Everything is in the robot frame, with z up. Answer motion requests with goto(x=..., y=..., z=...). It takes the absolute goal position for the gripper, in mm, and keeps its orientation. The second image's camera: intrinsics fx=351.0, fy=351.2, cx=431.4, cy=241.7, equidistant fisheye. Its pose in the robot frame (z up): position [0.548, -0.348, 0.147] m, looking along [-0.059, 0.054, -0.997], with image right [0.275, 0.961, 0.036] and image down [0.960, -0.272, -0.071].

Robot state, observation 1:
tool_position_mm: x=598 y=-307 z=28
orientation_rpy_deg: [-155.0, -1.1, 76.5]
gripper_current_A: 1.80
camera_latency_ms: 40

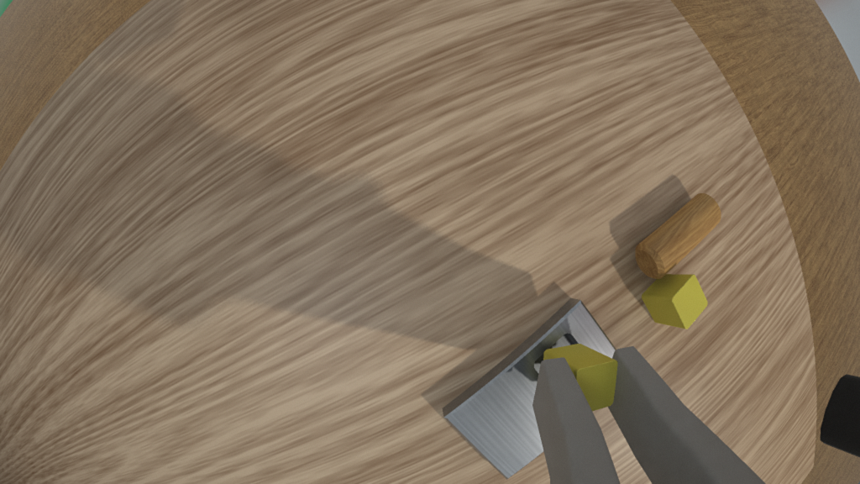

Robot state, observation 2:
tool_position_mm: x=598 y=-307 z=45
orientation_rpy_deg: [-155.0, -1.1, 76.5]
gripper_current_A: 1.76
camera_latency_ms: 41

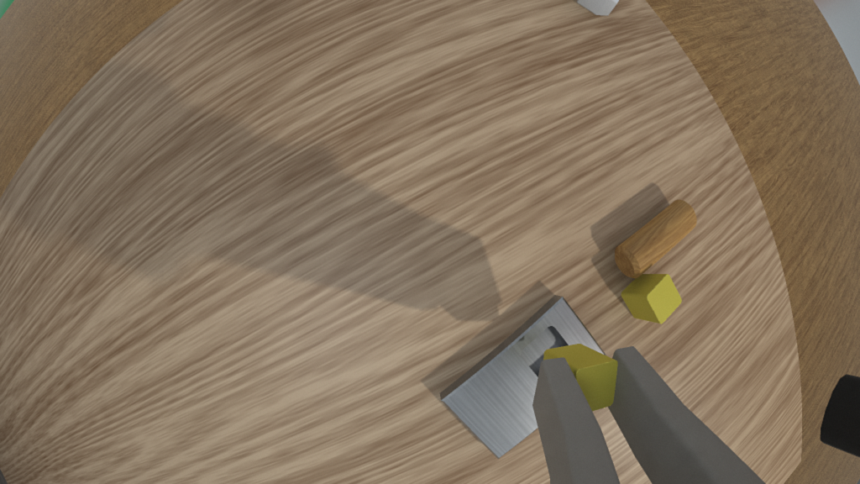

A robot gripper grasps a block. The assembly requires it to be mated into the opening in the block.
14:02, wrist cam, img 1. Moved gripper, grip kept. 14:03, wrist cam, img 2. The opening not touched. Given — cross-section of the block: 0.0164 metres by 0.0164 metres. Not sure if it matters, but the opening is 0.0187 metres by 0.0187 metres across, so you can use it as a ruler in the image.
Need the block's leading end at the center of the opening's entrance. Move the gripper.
goto(x=599, y=-305, z=24)
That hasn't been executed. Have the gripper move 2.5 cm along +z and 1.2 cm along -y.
goto(x=598, y=-319, z=70)
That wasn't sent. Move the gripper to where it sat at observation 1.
goto(x=598, y=-307, z=28)
